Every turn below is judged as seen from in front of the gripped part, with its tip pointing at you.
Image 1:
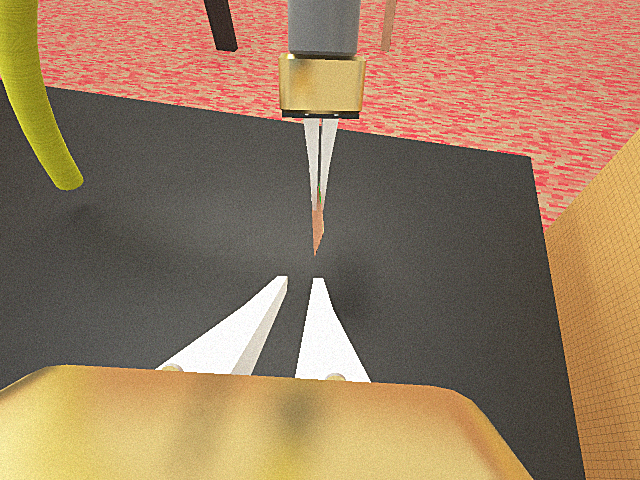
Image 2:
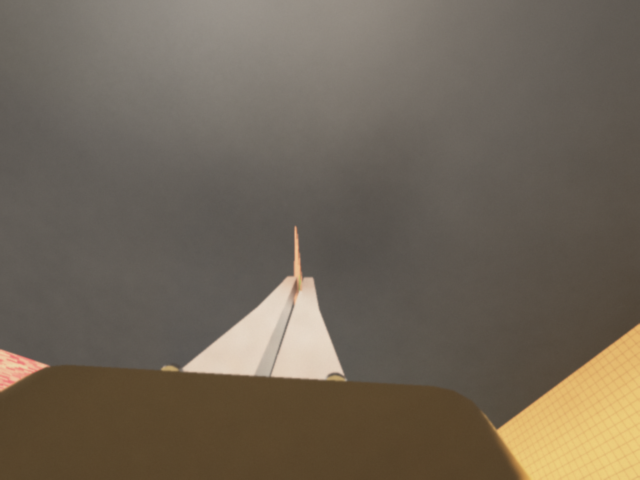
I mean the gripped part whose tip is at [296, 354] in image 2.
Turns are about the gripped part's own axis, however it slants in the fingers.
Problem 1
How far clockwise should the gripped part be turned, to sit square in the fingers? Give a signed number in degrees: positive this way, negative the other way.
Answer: -9

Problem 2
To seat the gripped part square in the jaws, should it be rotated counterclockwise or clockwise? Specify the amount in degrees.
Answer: 9 degrees counterclockwise
